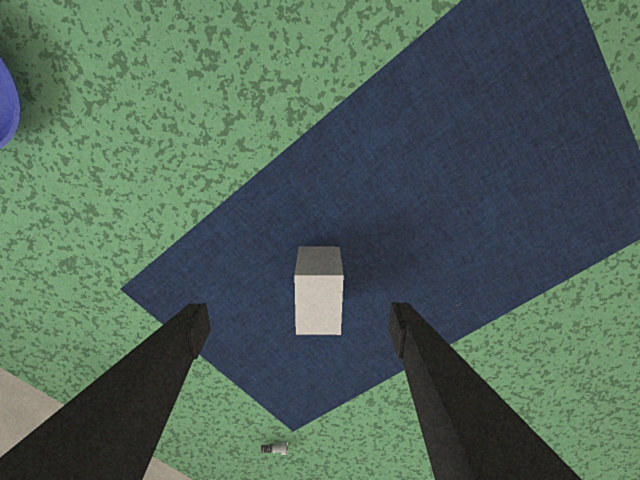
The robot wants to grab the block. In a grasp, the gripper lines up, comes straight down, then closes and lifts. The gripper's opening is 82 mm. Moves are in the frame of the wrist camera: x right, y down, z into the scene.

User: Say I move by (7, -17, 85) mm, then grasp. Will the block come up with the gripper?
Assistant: Yes.
